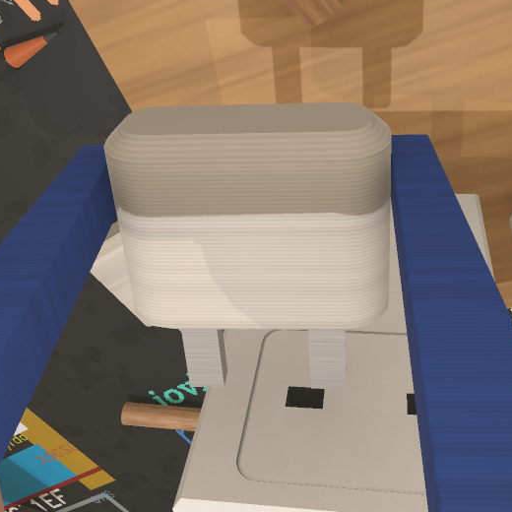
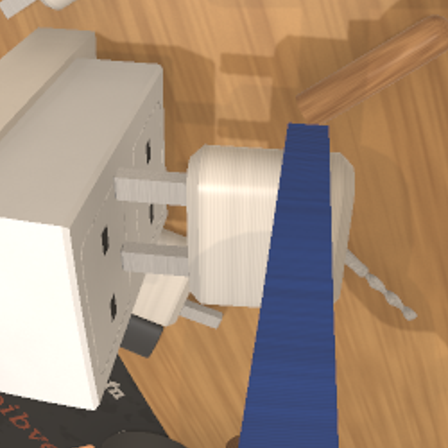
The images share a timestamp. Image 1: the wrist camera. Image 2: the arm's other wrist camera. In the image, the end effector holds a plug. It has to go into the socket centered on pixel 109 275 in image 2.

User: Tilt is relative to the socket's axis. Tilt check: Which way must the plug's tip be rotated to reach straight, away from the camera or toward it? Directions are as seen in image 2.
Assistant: The tip must be rotated 3° away from the camera.
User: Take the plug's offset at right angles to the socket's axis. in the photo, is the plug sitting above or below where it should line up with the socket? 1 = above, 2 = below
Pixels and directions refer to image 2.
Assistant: 1
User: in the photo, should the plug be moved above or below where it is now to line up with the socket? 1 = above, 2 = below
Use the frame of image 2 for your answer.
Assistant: 2
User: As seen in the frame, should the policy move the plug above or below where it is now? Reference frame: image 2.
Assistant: Below
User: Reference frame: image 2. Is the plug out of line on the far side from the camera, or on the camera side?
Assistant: On the camera side, 11.0 mm.
